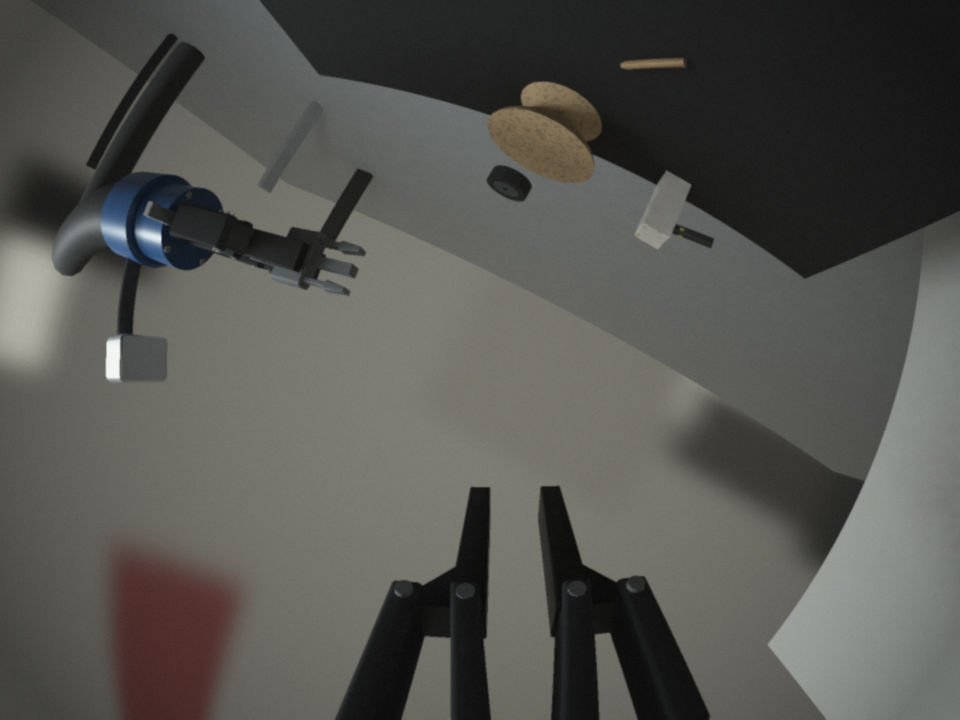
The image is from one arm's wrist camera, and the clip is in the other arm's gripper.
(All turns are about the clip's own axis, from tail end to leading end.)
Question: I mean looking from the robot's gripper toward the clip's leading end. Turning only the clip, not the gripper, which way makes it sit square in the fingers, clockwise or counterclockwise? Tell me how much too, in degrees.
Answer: Clockwise, 4°
